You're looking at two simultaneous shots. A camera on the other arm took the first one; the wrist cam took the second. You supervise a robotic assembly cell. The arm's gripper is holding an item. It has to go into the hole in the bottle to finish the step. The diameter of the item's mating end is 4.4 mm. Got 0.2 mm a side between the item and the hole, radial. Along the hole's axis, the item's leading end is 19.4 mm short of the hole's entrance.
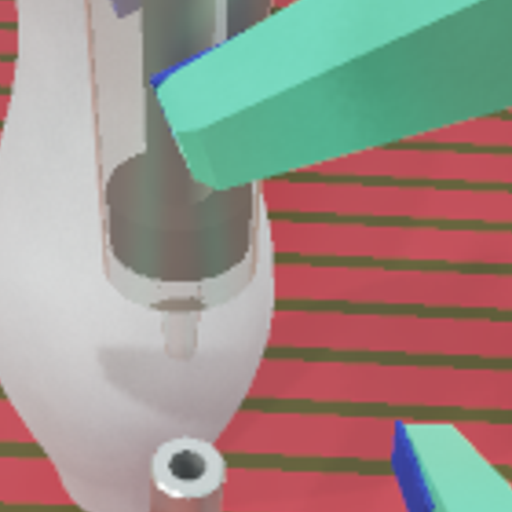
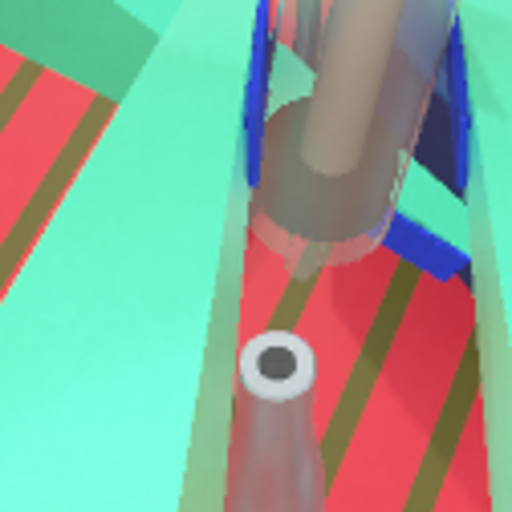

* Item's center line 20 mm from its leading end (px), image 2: x=328, y=156
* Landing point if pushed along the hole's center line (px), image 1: x=175, y=455
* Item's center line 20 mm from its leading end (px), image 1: x=179, y=196
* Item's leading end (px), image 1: x=180, y=349
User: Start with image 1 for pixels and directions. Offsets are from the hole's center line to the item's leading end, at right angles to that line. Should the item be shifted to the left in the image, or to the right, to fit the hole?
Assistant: It should be shifted to the right.
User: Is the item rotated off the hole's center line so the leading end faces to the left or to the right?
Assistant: Right
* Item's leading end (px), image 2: x=300, y=266
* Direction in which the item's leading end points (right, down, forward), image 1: [0.00, 0.66, 0.75]
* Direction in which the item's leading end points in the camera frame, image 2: [-0.17, 0.64, 0.75]
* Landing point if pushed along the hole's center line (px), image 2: x=294, y=357
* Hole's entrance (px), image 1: x=187, y=465
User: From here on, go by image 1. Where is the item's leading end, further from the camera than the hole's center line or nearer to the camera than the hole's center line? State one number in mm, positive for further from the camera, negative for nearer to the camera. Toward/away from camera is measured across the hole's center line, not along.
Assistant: 2
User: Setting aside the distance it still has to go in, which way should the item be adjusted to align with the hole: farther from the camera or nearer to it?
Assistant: Nearer
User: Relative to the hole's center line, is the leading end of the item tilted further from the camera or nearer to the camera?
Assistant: Nearer
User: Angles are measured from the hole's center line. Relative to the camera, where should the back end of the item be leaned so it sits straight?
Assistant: Toward the camera
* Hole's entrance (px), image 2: x=277, y=363
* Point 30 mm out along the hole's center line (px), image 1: x=198, y=291
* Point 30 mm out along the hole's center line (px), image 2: x=285, y=216
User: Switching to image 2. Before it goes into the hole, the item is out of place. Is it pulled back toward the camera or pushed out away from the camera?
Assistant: Pushed out
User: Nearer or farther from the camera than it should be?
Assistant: farther
